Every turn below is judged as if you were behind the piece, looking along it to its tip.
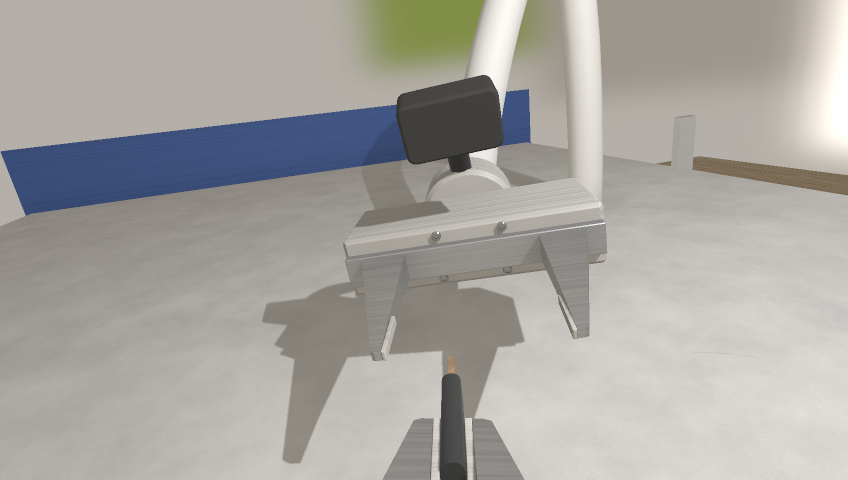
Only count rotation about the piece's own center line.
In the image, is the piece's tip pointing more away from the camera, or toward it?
away

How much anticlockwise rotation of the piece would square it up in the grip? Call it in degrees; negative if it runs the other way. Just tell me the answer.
-5
